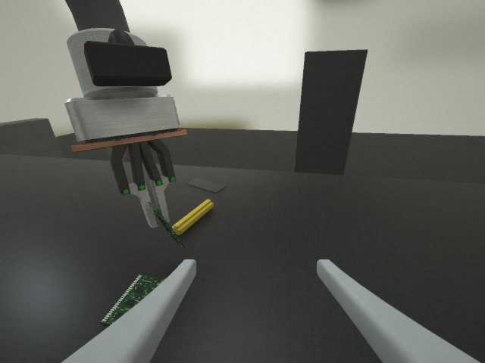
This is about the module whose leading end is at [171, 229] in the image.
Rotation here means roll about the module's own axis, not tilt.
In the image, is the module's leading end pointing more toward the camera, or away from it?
Toward
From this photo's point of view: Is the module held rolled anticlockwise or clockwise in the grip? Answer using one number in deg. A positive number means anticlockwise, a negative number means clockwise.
17
